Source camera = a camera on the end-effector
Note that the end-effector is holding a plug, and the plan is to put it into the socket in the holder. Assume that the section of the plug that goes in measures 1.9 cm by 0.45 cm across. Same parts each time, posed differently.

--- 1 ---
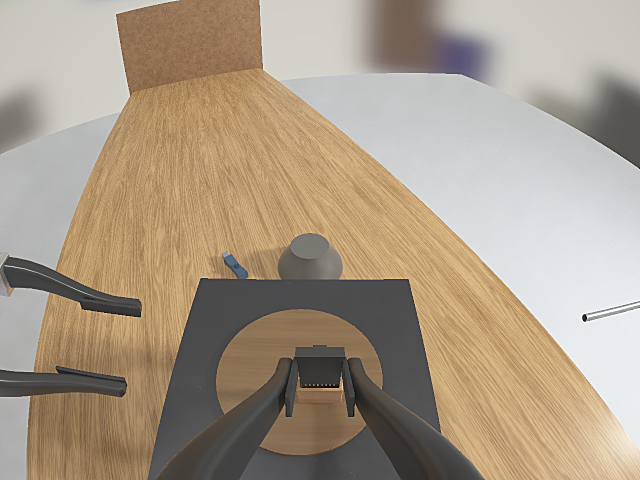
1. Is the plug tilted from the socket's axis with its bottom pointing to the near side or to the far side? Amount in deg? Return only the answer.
0 degrees

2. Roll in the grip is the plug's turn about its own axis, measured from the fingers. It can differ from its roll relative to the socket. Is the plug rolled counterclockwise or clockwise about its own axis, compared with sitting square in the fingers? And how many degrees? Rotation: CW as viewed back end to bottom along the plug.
0 degrees

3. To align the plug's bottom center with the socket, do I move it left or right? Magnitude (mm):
0.0 mm

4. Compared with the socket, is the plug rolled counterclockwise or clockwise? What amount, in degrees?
0 degrees

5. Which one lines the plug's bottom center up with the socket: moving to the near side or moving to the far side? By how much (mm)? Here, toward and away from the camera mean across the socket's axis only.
0.0 mm

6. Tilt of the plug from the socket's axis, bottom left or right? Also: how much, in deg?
0 degrees
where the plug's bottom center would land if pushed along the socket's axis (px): (319, 383)
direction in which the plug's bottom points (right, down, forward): [0.00, 0.76, 0.65]

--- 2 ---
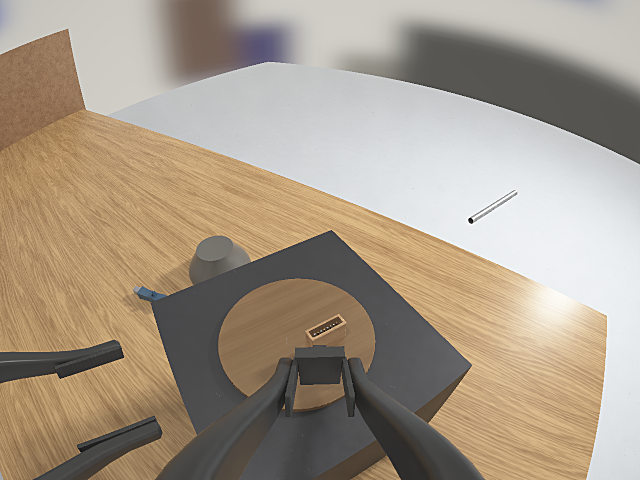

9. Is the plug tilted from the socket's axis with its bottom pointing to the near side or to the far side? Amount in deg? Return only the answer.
0 degrees

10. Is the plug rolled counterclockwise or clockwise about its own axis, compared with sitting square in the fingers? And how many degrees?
counterclockwise, 2 degrees

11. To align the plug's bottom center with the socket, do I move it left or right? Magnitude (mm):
right, 2.6 mm

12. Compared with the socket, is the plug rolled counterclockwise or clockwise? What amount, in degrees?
clockwise, 30 degrees

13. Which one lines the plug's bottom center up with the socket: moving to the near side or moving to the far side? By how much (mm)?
far side, 32.4 mm

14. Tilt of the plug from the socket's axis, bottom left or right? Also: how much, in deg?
0 degrees
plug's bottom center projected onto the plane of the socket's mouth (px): (320, 380)
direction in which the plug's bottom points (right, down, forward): [0.00, 0.76, 0.64]

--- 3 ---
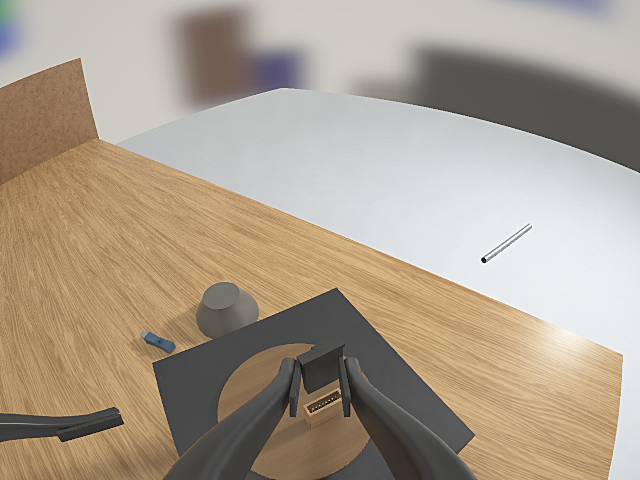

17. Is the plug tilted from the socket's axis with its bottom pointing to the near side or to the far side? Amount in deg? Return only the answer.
0 degrees

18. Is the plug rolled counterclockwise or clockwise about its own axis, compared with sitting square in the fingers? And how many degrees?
counterclockwise, 30 degrees

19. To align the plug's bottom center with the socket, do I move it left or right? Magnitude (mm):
left, 0.1 mm

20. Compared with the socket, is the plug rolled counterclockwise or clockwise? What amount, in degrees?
0 degrees

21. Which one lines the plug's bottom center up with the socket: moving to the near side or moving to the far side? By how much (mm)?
0.0 mm

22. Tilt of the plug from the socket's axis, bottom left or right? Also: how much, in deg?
0 degrees
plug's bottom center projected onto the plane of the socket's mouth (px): (324, 401)
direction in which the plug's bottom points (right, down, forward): [0.04, 0.81, 0.59]

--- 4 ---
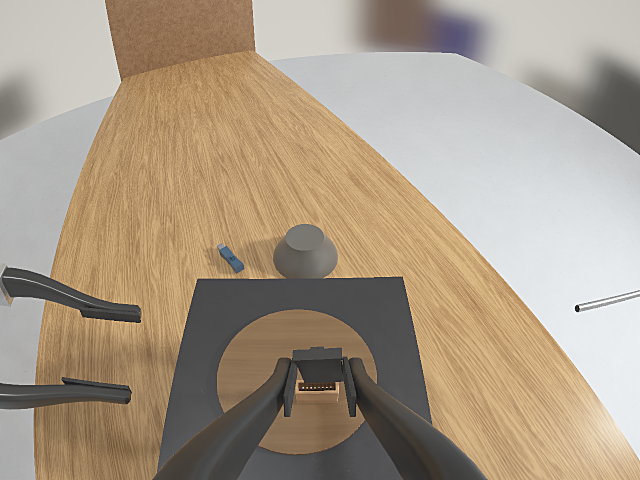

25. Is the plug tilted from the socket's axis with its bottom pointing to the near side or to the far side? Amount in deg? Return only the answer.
far side, 1 degree

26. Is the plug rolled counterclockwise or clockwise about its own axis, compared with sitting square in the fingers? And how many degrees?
0 degrees

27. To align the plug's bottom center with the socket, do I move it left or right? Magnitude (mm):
left, 3.5 mm

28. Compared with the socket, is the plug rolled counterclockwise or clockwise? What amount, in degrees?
clockwise, 1 degree

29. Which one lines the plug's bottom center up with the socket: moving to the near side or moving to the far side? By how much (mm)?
near side, 0.1 mm

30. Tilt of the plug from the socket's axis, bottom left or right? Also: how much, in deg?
right, 7 degrees
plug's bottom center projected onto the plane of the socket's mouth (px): (323, 386)
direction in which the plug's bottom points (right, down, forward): [0.12, 0.71, 0.70]
